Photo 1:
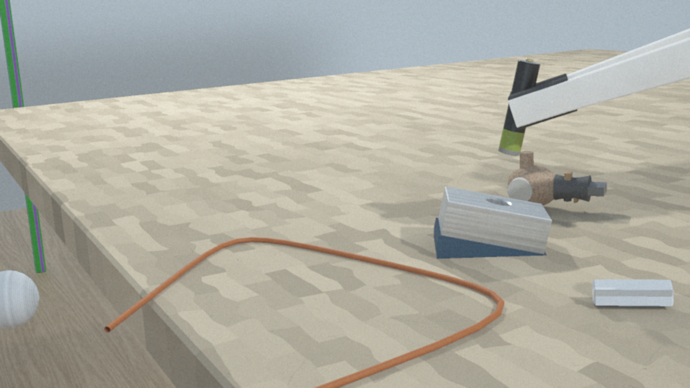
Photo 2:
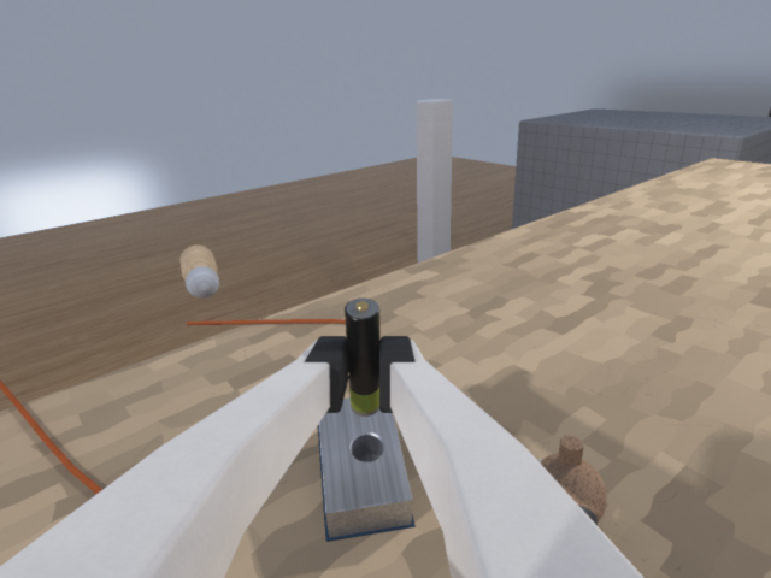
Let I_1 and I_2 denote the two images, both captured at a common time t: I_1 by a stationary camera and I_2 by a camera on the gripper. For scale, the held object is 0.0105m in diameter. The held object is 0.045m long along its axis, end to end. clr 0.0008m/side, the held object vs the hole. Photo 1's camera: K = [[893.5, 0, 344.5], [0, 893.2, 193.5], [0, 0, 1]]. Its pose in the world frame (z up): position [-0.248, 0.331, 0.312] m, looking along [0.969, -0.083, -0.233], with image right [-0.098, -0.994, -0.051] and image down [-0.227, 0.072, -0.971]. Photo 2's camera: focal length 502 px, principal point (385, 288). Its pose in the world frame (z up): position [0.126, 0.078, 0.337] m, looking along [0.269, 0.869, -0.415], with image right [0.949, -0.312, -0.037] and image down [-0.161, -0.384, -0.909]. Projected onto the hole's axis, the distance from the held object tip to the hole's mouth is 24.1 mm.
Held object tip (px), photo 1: (508, 153)
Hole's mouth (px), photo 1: (498, 201)
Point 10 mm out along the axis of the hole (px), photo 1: (502, 181)
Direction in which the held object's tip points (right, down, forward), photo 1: [-0.17, 0.95, 0.24]
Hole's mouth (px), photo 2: (367, 447)
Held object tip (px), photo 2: (365, 405)
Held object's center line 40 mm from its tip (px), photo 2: (362, 318)
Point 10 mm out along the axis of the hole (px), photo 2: (366, 430)
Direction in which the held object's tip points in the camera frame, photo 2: [0.00, 0.80, 0.60]
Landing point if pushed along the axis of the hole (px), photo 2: (367, 447)
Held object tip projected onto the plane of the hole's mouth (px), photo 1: (498, 201)
